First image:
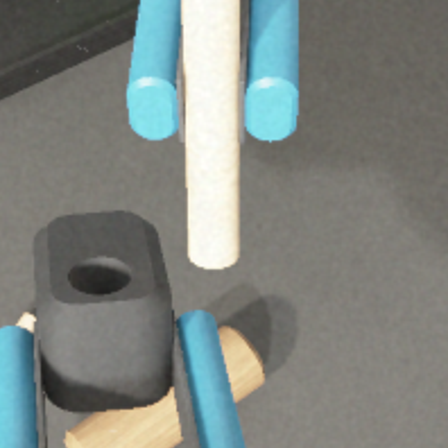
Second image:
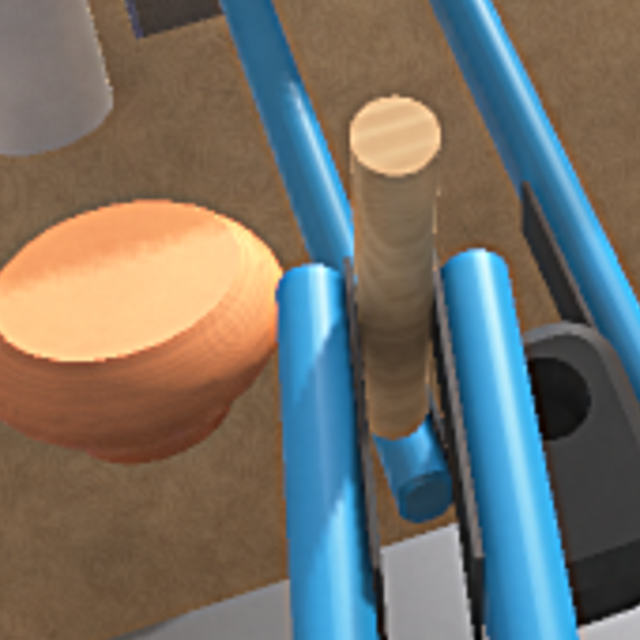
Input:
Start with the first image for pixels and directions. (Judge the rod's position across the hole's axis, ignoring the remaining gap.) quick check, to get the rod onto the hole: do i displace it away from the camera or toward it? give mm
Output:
away from the camera, 0.7 mm
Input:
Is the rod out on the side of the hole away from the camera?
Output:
No
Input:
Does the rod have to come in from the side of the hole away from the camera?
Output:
No
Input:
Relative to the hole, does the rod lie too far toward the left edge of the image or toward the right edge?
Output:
It lies too far toward the right edge.
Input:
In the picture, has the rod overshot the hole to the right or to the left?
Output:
It has overshot to the right.
